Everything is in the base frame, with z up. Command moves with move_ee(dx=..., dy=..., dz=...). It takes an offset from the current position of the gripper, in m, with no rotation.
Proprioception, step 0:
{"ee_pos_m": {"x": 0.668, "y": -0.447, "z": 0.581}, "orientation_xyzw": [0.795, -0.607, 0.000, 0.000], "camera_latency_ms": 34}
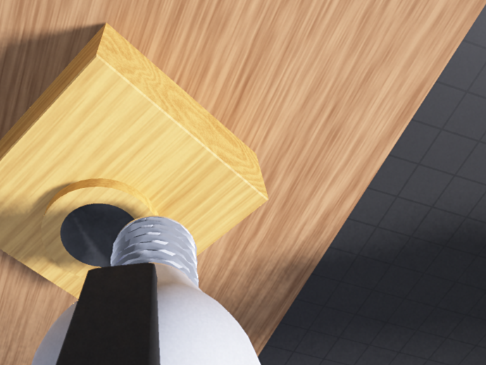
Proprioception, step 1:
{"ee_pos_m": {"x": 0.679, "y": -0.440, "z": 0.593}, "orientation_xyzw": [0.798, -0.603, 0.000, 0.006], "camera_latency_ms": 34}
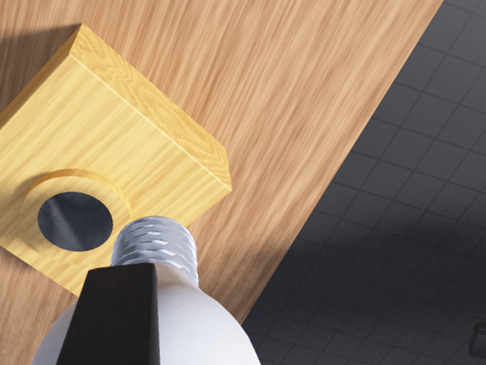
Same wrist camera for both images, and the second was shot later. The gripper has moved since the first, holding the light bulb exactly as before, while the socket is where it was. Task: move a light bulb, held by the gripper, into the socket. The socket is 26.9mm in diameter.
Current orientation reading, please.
[0.798, -0.603, 0.000, 0.006]
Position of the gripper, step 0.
{"x": 0.668, "y": -0.447, "z": 0.581}
